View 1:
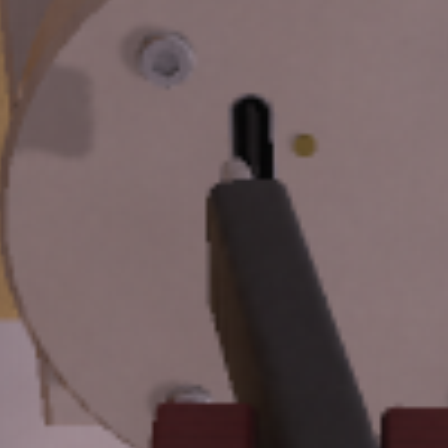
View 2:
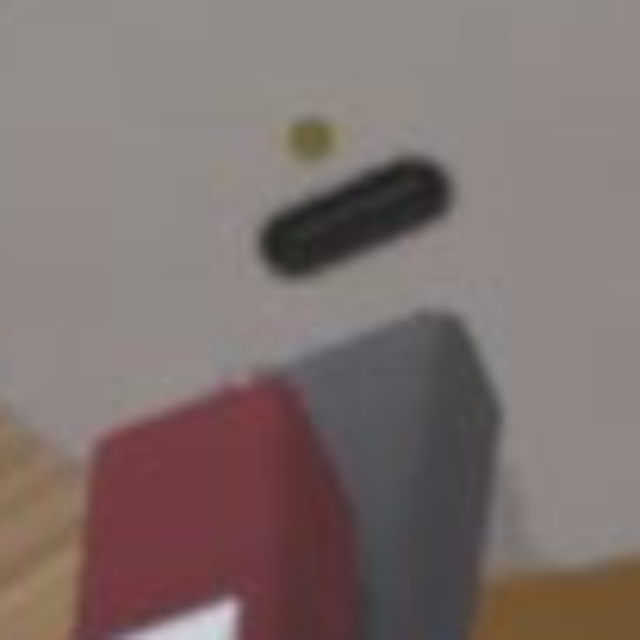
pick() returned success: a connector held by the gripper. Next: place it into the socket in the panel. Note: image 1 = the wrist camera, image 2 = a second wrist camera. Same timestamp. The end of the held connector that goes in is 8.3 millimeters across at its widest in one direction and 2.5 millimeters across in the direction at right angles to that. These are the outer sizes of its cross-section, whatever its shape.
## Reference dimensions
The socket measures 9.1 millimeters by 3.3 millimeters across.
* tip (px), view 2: (366, 356)
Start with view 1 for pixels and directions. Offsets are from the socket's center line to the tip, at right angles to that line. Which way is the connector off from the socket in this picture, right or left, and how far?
Left, 1 mm
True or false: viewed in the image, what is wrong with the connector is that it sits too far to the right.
False
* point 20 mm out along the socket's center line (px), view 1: (243, 258)
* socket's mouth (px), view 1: (253, 145)
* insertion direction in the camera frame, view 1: [0.01, -0.56, 0.83]
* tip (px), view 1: (233, 204)
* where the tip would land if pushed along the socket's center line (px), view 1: (239, 145)
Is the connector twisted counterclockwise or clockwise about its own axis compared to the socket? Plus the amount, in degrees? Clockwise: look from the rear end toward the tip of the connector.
clockwise, 2 degrees
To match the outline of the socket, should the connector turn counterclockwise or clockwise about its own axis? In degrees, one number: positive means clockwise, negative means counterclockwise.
-2
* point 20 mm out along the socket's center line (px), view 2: (355, 443)
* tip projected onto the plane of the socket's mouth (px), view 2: (365, 238)
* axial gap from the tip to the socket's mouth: 11 mm
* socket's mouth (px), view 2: (354, 217)
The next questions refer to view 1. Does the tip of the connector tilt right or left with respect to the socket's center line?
left
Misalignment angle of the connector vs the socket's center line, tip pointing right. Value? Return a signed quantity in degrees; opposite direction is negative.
-11
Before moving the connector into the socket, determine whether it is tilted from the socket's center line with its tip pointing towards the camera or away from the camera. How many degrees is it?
away, 1 degree
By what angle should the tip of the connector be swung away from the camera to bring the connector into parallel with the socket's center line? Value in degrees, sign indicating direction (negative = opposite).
-1
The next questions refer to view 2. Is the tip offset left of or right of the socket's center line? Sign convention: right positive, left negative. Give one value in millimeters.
0
